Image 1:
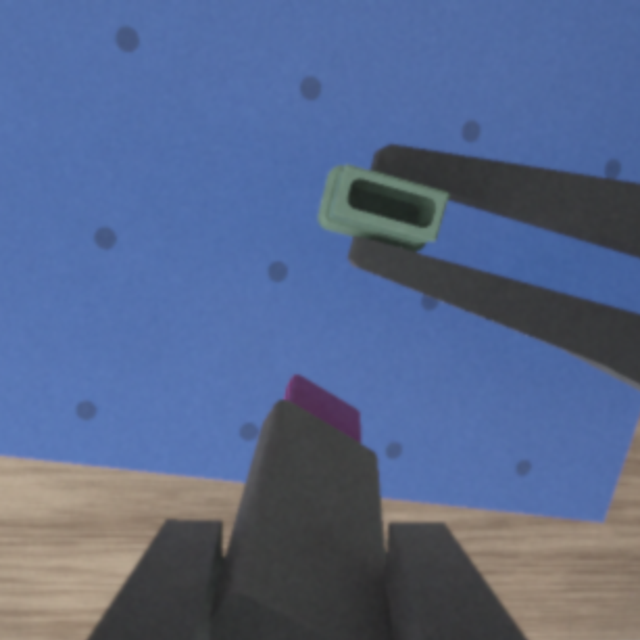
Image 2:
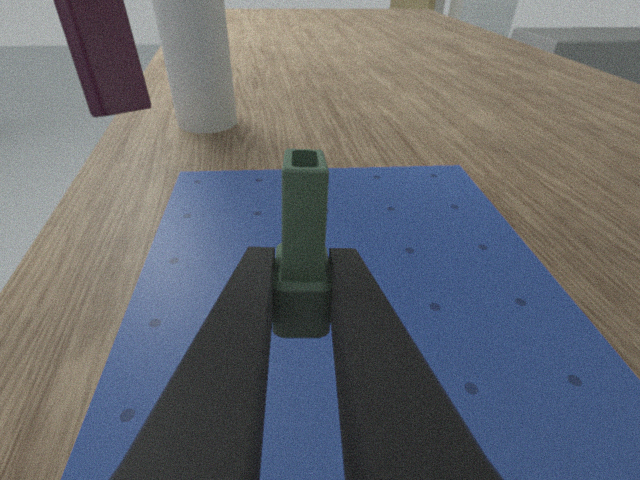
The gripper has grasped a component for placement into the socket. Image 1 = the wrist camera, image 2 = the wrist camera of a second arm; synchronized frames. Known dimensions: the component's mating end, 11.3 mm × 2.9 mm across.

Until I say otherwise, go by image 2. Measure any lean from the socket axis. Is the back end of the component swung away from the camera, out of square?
Yes
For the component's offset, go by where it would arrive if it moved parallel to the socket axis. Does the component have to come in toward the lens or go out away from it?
in
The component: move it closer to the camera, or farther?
Closer
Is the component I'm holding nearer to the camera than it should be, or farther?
It's farther than it should be.
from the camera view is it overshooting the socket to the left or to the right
to the left
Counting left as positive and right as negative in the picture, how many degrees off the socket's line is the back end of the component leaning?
8.3°
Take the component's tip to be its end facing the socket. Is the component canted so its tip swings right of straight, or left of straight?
Right
